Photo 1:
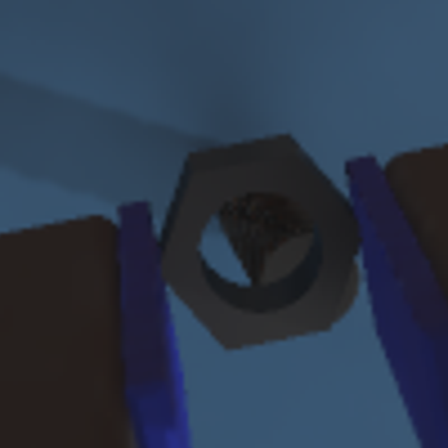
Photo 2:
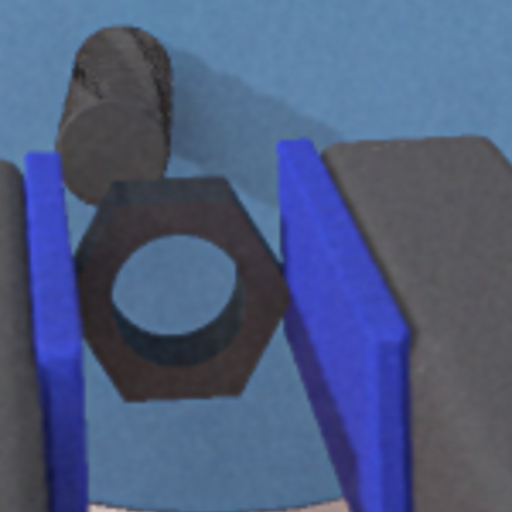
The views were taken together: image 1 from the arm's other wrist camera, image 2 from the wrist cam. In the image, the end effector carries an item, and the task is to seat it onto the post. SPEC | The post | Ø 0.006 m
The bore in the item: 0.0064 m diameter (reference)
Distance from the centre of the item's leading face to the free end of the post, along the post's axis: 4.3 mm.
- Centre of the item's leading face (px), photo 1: (254, 227)
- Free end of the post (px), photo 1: (310, 281)
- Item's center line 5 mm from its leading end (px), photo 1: (261, 252)
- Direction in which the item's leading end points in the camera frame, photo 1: [-0.05, -0.08, 1.00]
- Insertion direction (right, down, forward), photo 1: [-0.13, -0.07, 0.99]
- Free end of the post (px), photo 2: (111, 154)
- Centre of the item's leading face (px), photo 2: (171, 271)
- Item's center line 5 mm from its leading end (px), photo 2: (178, 301)
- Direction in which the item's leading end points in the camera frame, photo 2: [-0.05, -0.08, 1.00]
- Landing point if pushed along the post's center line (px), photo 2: (172, 247)
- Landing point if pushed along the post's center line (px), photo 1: (243, 208)
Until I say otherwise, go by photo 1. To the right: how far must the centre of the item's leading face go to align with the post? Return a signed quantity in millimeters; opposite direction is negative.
3.8
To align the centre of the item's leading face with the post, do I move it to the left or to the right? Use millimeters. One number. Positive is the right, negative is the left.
3.8
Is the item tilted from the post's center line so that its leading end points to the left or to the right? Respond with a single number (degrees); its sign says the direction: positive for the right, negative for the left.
5
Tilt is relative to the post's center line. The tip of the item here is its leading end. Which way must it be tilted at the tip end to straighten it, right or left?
left
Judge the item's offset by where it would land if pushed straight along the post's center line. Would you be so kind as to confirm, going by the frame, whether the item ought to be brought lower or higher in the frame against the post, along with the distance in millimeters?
Lower, 4.3 mm
